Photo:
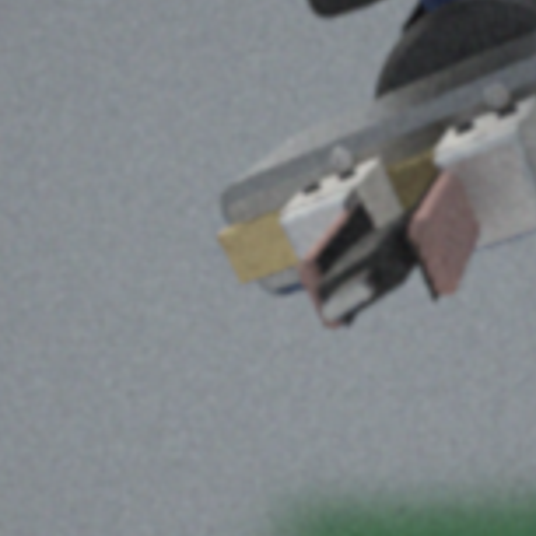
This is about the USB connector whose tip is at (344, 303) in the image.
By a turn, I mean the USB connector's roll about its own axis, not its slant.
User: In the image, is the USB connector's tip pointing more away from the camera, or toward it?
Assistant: toward
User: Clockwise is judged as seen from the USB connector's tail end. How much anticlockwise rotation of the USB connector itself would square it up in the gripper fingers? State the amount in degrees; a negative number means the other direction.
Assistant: 14
